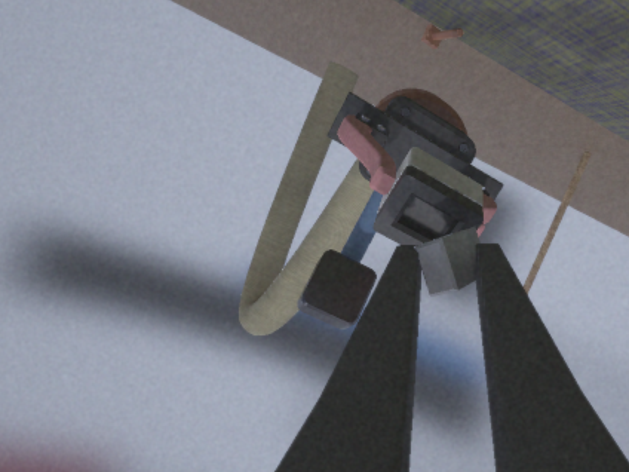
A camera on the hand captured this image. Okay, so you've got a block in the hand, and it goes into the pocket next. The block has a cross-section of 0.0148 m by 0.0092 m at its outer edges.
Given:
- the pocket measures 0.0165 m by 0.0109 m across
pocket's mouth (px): (427, 224)
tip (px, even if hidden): (470, 252)
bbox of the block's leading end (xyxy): [454, 229, 487, 275]
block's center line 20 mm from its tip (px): (440, 266)
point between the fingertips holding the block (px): (448, 260)
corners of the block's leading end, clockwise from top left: (454, 235), (474, 229), (487, 269), (466, 275)
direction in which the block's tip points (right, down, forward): [0.46, -0.20, 0.87]
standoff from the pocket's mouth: 7 mm
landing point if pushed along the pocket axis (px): (470, 241)
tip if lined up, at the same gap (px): (426, 235)
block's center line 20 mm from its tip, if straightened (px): (470, 292)
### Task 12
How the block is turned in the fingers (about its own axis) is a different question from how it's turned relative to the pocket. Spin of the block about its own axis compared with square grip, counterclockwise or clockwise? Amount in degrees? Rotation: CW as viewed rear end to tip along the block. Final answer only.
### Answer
counterclockwise, 18°
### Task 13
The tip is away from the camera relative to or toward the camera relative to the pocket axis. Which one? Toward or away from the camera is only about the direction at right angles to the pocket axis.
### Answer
away
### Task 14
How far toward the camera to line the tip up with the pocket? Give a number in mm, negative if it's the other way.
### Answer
5
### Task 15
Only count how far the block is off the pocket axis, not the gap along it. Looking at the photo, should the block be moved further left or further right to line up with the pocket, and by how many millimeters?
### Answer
Further left, 14 mm
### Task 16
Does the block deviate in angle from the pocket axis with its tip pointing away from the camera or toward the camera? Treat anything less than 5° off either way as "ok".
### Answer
away
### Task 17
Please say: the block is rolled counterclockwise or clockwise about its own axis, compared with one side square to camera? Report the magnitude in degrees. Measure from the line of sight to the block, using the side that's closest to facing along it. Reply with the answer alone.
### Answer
clockwise, 8°
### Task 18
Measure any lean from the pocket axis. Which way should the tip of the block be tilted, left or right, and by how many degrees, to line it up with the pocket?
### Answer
Left, 26 degrees
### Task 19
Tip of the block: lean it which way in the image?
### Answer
Left
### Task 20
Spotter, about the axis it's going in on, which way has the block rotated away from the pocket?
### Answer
Clockwise
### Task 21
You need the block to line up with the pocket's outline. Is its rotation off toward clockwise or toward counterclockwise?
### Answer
It's off toward clockwise.
